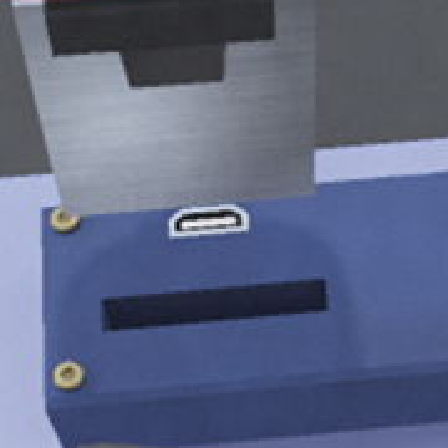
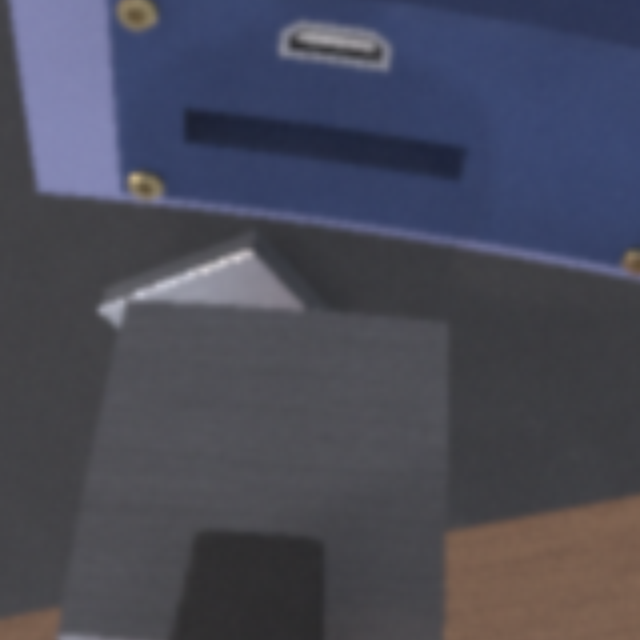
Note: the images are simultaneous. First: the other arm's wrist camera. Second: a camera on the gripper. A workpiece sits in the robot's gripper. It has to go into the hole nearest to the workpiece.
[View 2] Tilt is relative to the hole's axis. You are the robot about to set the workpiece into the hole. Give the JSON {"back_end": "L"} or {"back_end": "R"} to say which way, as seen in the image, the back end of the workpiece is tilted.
{"back_end": "R"}

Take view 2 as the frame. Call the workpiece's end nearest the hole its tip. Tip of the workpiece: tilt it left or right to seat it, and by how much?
Right by 3°

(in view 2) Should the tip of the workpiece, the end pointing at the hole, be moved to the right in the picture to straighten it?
Yes

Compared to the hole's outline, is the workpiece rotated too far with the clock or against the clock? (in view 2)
against

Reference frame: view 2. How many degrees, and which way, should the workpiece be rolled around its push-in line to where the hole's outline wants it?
2° clockwise.

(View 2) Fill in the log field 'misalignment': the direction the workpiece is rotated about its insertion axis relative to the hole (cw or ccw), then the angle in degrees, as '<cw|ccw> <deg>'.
ccw 2

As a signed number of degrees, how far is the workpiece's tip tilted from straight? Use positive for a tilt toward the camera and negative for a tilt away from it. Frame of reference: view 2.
-2°

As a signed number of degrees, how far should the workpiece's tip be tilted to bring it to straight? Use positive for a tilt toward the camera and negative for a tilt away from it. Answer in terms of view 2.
+2°
